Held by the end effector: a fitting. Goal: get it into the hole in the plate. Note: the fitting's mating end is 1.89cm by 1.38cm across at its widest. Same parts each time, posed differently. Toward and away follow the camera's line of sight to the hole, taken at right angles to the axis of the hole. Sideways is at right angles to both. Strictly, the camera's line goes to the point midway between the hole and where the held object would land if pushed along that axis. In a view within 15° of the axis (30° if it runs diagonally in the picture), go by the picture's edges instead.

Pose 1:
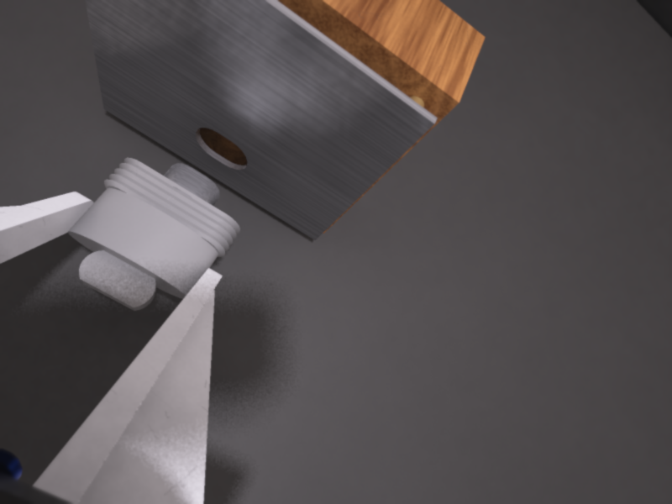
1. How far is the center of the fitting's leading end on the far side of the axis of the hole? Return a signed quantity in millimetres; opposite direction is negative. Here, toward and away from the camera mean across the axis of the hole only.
0.0
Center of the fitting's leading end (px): [197, 180]
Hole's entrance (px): [221, 149]

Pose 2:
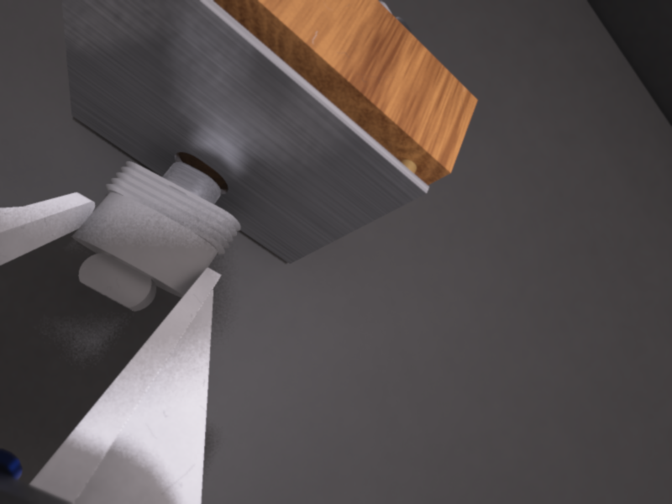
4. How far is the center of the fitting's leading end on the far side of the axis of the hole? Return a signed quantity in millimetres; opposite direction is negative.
-3.3
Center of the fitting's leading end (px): [198, 178]
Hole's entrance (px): [201, 174]

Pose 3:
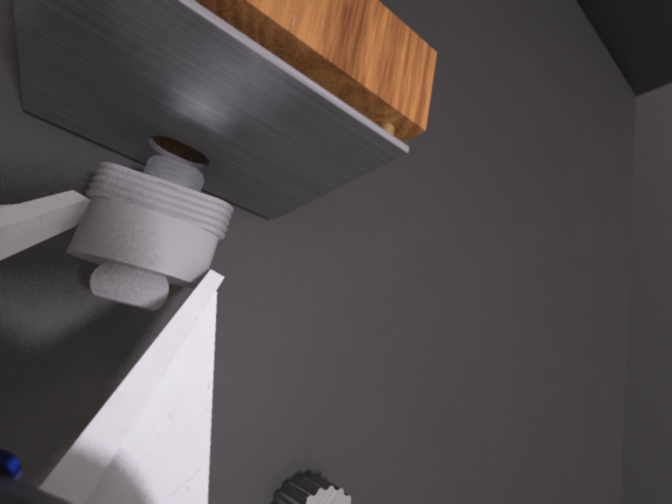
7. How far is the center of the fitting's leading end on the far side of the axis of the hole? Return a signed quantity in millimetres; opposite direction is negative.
-6.3
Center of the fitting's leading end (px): [177, 169]
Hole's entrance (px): [180, 153]

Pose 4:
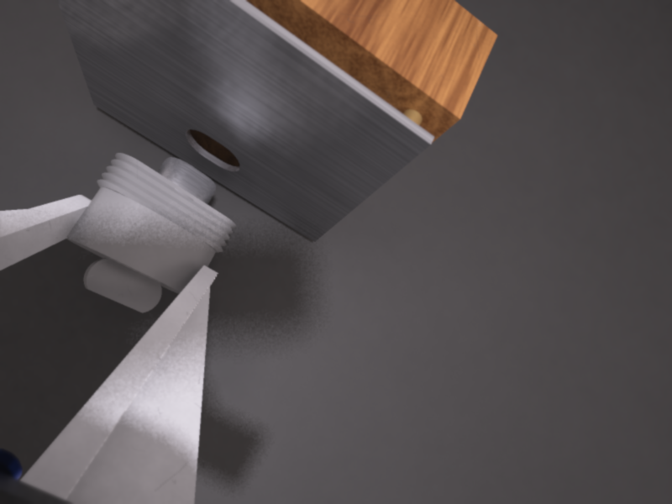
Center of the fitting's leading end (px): [192, 173]
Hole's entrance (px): [213, 151]

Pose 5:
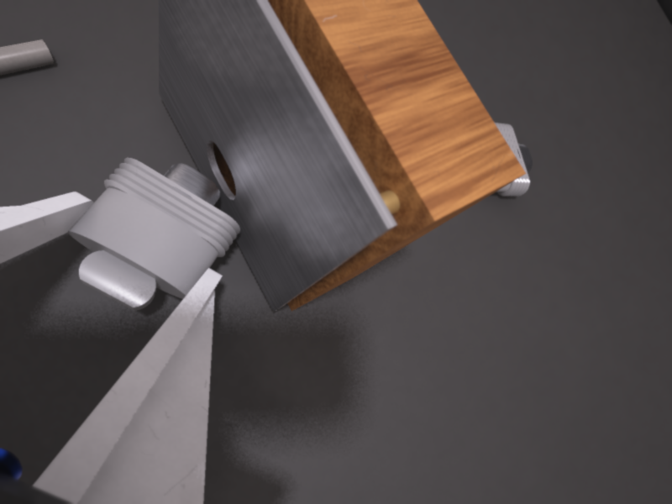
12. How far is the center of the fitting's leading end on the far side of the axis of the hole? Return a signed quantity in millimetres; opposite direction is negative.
+7.9
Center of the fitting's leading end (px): [197, 180]
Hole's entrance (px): [221, 170]

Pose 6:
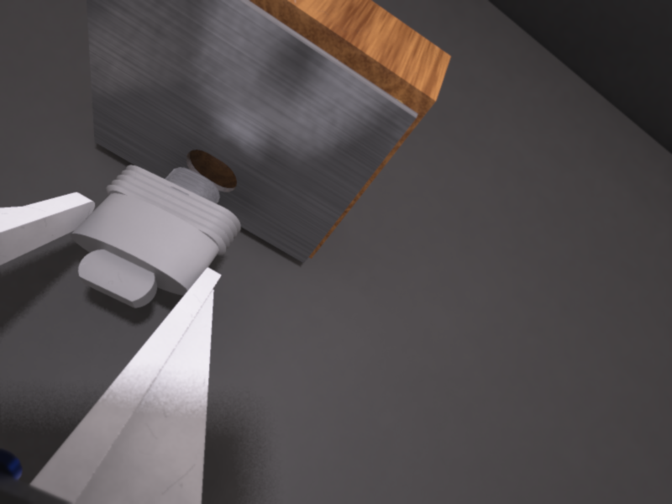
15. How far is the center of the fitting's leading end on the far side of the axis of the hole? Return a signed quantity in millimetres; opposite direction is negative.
-4.0
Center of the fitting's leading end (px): [197, 184]
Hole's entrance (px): [211, 171]

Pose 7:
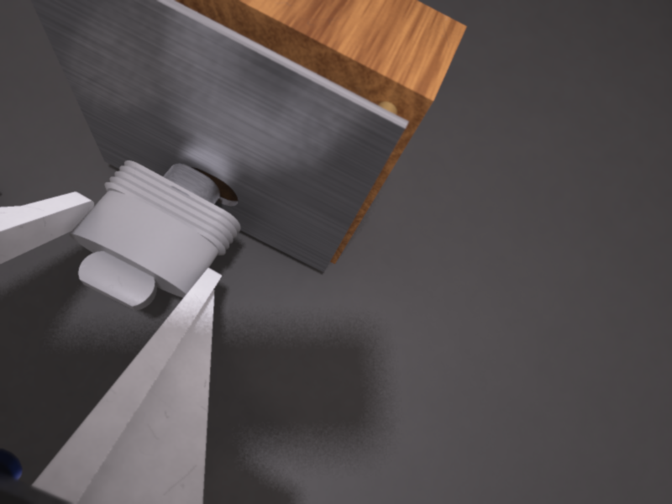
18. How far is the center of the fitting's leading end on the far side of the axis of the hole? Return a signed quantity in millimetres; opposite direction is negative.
-0.5
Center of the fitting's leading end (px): [197, 180]
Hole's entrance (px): [211, 187]

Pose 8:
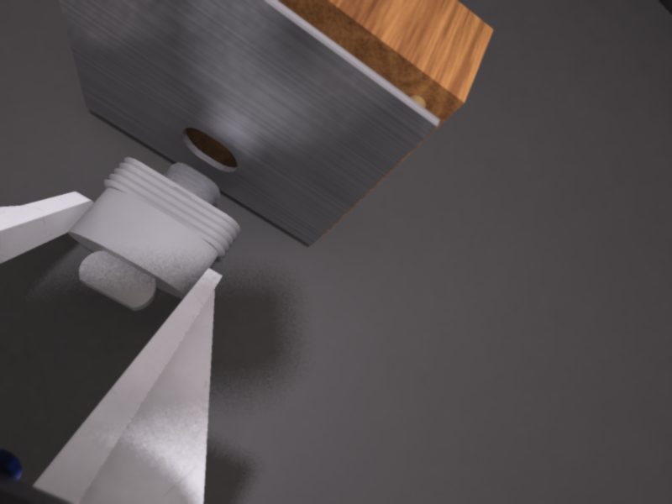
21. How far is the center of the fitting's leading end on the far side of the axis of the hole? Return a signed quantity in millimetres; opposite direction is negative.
+5.6
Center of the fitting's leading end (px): [197, 180]
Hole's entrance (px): [209, 150]
